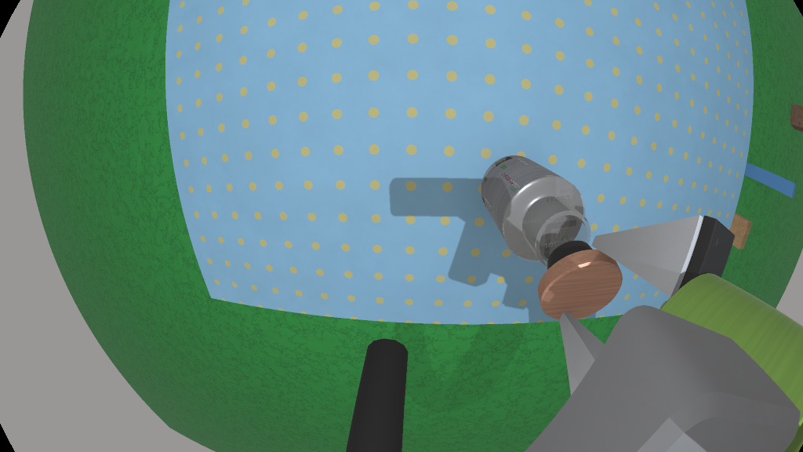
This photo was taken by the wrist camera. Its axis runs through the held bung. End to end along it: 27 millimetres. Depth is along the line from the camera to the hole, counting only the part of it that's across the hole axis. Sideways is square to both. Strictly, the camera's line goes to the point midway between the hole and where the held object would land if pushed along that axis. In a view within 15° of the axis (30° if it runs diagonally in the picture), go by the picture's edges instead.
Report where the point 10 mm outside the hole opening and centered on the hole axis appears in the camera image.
(571, 248)

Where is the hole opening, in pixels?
(564, 241)

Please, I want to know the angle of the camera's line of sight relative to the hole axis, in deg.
38

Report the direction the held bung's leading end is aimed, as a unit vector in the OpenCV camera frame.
[0.14, -0.62, 0.77]

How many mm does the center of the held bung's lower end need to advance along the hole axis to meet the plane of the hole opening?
13 mm

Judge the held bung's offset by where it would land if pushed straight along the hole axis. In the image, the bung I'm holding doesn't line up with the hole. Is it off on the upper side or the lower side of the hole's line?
lower

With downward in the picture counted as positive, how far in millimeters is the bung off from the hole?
+5 mm

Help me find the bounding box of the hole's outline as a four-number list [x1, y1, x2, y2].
[539, 215, 587, 265]

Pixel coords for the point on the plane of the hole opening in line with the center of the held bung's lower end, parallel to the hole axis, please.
(561, 248)

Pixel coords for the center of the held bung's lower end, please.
(570, 259)

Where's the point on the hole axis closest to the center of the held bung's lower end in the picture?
(573, 251)

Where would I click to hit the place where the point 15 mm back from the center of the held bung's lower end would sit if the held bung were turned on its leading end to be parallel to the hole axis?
(581, 272)

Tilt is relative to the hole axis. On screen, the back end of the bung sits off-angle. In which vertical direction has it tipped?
Down
